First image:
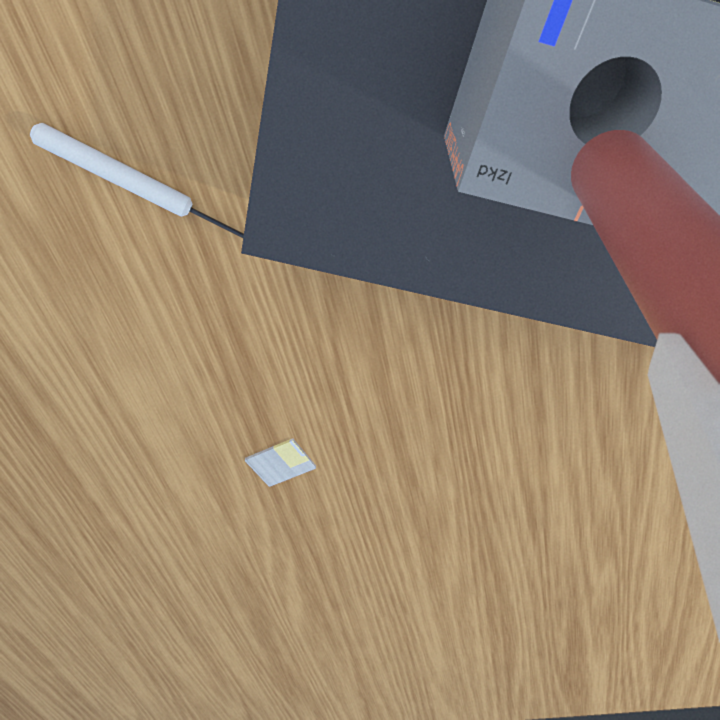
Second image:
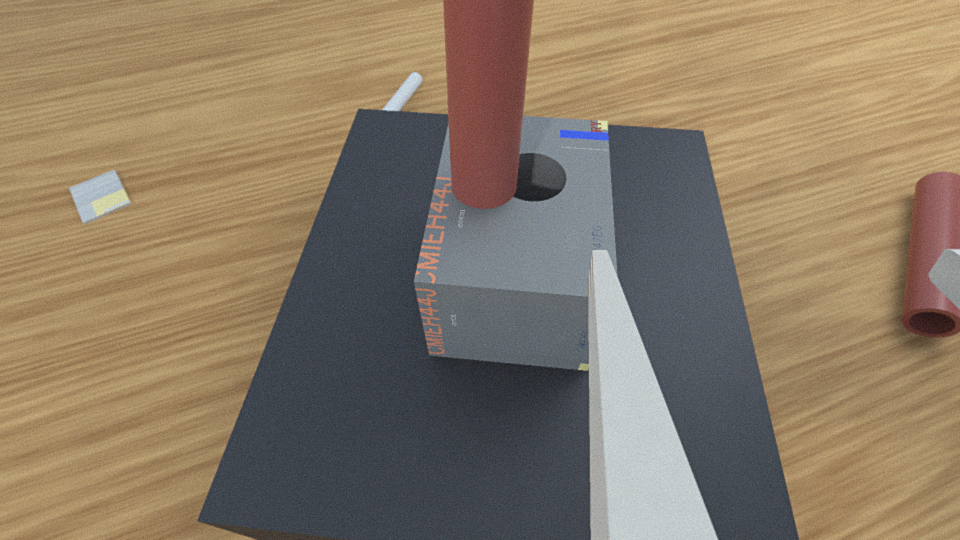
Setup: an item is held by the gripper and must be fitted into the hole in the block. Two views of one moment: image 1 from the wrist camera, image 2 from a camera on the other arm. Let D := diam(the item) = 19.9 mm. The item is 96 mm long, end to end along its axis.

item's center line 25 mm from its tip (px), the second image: (485, 115)
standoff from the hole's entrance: 0.7 mm
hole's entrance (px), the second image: (532, 176)
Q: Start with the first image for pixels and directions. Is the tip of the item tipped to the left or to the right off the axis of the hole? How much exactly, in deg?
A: right, 3°
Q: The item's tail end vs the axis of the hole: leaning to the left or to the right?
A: left
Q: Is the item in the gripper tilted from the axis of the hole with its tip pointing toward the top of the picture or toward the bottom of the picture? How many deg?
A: down, 1°
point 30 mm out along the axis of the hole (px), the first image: (658, 145)
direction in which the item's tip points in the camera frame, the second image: [-0.01, 0.61, 0.79]
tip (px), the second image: (483, 185)
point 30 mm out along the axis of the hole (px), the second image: (541, 93)
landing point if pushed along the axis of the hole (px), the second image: (483, 187)
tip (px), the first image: (611, 170)
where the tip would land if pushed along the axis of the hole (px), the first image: (610, 169)
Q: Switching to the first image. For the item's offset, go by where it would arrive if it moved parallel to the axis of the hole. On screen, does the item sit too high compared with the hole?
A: No
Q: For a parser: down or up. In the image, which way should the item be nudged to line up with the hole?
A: up
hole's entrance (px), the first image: (615, 104)
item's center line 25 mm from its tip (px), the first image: (639, 207)
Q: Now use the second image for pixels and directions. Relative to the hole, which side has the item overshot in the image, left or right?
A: Left
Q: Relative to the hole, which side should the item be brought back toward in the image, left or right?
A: Right
